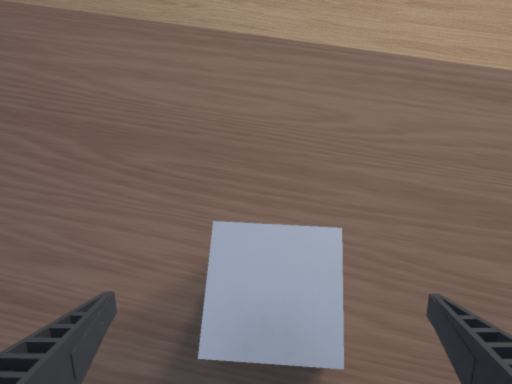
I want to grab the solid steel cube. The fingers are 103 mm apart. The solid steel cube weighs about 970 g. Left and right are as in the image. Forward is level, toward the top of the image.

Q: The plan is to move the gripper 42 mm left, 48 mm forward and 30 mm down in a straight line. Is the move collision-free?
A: No.
